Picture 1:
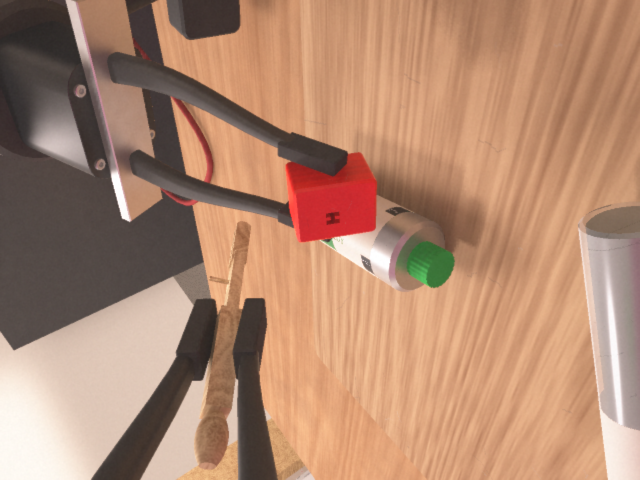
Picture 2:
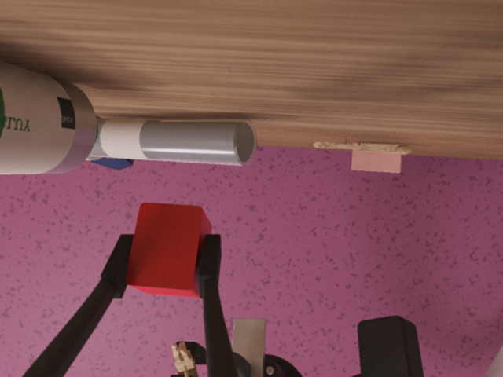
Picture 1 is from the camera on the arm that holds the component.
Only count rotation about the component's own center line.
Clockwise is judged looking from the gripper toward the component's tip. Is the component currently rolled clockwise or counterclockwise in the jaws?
Clockwise
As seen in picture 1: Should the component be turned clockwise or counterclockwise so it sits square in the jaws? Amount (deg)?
21° counterclockwise
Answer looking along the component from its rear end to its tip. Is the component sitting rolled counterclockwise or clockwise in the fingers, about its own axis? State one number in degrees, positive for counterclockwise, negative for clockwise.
-21
